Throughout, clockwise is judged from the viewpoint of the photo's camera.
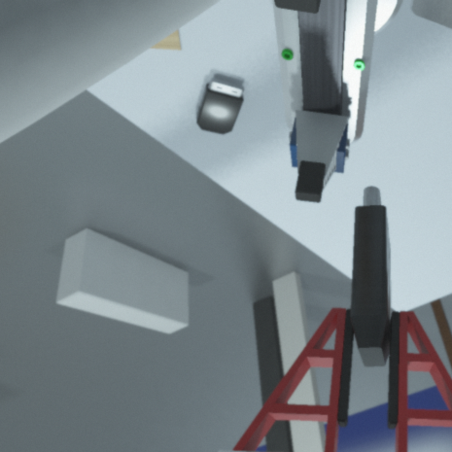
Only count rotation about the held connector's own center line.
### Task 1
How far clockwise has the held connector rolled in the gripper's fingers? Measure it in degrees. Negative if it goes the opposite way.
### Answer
-6
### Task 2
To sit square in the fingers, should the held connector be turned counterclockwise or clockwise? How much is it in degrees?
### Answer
6° clockwise
